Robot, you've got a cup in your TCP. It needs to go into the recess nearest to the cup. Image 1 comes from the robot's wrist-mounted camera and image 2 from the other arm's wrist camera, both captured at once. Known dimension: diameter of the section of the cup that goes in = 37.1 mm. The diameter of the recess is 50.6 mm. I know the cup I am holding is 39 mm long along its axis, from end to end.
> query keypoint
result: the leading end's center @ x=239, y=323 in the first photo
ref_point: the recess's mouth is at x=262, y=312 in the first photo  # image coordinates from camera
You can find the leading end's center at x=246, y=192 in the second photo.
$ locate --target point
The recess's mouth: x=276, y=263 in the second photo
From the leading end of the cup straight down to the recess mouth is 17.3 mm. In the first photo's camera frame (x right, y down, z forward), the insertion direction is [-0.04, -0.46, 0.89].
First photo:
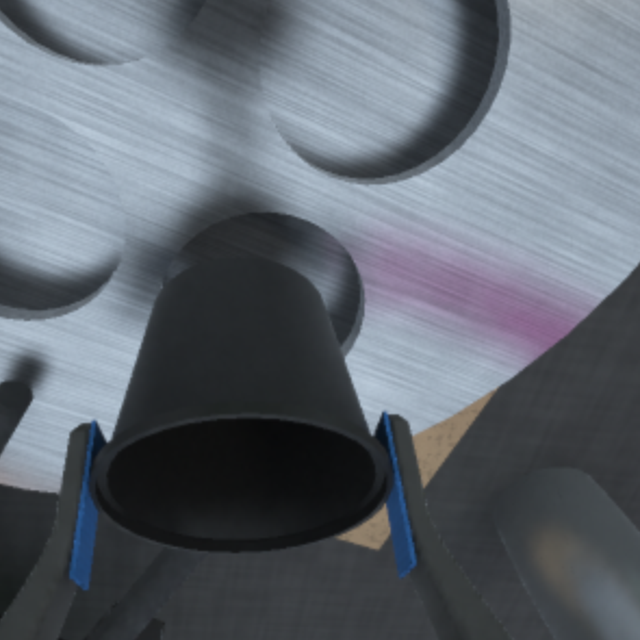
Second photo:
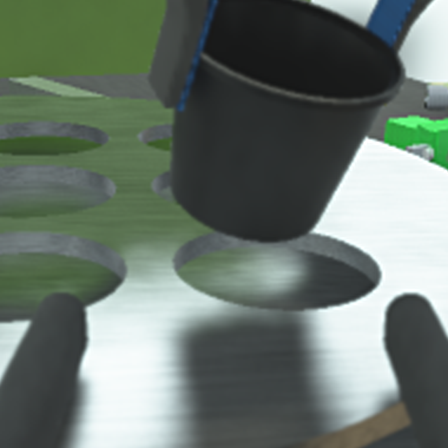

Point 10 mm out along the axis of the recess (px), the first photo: x=264, y=331
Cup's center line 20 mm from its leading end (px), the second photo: x=267, y=120
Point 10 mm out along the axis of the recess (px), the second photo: x=279, y=225
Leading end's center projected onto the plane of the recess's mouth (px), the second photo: x=242, y=259
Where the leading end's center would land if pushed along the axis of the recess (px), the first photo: x=238, y=290

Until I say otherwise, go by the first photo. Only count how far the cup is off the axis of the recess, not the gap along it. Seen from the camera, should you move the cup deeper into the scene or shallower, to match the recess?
Deeper

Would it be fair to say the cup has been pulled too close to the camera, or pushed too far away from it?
pulled

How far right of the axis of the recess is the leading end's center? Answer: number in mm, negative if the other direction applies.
-5

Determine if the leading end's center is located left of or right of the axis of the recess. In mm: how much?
5 mm left

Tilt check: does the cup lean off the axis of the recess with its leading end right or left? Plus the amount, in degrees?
1° right

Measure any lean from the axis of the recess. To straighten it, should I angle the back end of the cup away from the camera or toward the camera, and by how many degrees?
Toward the camera, 20 degrees

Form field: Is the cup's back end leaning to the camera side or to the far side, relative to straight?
The back end leans 20° to the far side.

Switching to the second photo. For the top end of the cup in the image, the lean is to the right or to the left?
right

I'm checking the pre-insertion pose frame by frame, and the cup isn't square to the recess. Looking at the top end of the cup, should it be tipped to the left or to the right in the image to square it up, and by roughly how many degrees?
To the left, about 11°
